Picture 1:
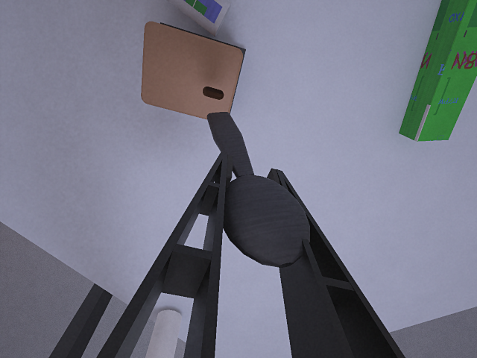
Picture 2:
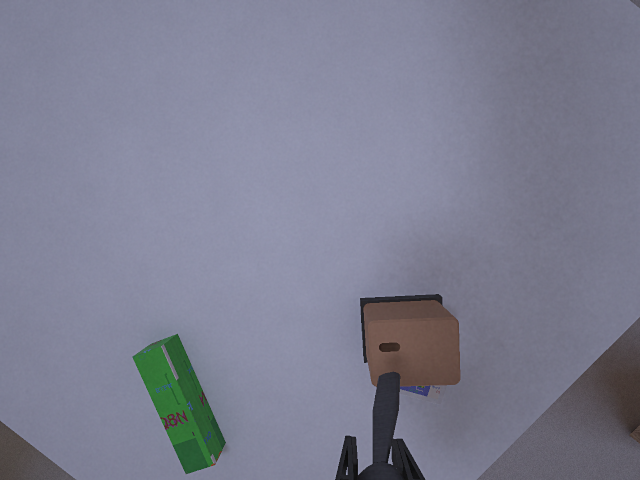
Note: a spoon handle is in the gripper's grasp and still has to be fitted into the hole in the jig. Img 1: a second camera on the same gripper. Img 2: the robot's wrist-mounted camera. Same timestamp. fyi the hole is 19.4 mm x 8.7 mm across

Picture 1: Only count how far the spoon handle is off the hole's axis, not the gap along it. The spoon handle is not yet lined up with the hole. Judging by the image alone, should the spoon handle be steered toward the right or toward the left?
Toward the left
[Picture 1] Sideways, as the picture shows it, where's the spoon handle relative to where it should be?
Too far right
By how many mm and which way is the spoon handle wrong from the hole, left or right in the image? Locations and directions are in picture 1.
7.1 mm right
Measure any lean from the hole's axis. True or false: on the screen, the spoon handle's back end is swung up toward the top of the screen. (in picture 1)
False
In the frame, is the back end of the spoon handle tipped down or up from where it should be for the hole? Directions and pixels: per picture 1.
down
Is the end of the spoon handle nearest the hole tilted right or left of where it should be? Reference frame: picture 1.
left
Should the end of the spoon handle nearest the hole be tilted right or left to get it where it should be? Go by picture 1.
right
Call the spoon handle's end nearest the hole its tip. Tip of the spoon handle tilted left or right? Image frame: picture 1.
Left
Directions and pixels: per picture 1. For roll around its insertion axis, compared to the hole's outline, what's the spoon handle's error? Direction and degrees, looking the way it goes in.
Counterclockwise 16°
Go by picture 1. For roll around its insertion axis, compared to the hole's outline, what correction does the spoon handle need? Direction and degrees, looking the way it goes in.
Clockwise 16°
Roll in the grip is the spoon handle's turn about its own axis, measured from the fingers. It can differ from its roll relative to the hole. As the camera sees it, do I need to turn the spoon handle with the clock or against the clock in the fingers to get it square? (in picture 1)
with
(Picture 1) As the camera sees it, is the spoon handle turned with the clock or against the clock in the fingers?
against
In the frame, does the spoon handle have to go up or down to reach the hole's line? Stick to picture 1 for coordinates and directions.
It has to go up in the frame.
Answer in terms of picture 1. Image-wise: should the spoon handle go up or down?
Up
